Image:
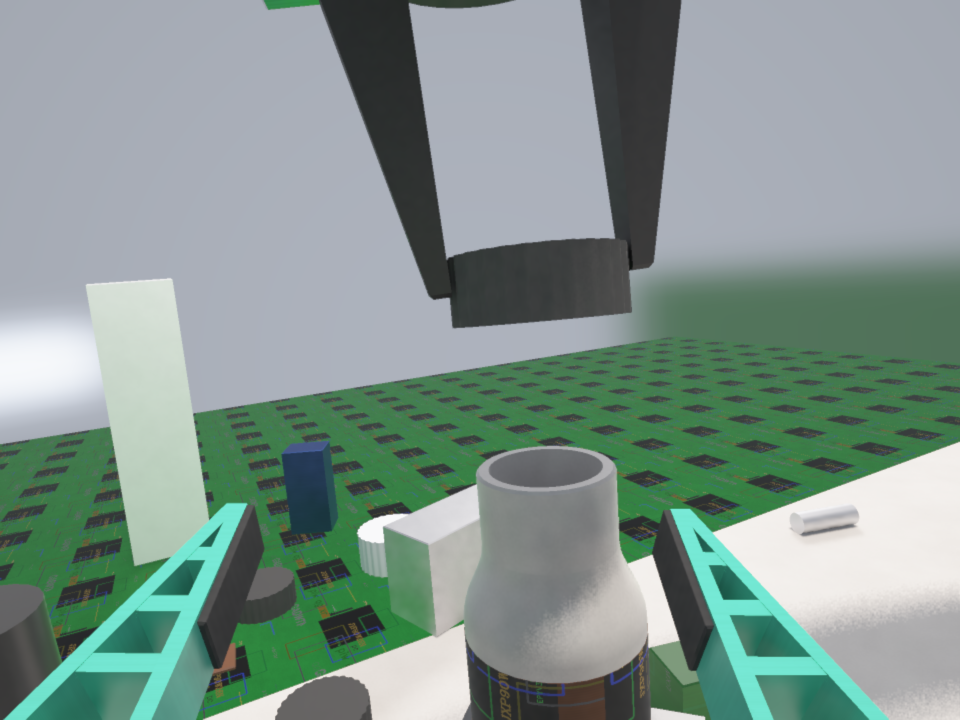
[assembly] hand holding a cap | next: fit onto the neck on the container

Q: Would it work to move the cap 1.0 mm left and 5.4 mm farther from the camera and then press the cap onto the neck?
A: Not yet. Tilt the cap's rear end 4.8° closer to the camera, pivoting on its leading end. Then make that move, and guide it straight on.
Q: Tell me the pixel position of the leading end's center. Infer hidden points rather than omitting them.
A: (540, 320)
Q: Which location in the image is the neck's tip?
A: (545, 466)
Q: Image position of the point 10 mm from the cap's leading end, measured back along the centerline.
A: (537, 274)
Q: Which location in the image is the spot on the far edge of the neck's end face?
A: (544, 446)
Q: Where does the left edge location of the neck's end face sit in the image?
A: (479, 469)
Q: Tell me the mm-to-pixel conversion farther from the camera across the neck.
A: 1.4
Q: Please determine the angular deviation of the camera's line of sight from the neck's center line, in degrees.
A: 70.8°
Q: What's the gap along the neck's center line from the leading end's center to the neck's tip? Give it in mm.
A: 35.3 mm
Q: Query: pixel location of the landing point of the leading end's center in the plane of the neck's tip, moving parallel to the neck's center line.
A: (549, 474)
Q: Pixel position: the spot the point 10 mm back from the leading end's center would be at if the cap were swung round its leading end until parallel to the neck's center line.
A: (538, 274)
